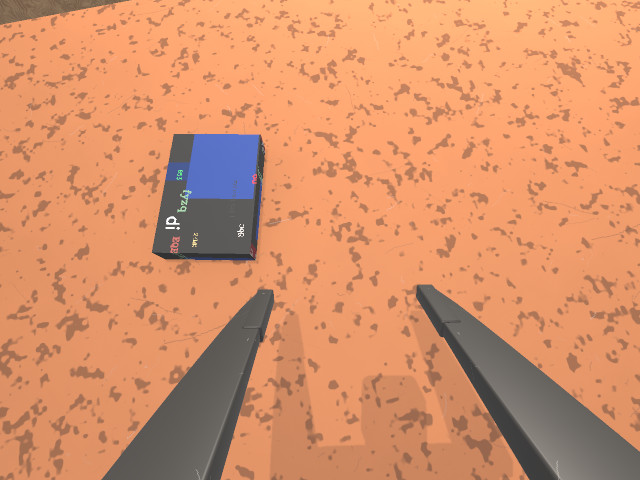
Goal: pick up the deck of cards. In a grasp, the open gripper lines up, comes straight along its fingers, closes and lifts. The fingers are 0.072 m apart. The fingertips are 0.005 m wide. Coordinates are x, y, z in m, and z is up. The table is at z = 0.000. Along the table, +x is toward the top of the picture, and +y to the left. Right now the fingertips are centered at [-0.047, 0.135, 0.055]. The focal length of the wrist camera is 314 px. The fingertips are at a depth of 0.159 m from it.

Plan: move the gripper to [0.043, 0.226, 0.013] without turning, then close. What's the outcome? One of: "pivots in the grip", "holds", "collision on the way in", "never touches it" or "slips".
holds

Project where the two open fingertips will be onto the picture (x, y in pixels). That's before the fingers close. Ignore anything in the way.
[164, 178] and [263, 175]

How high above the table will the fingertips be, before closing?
0.013 m
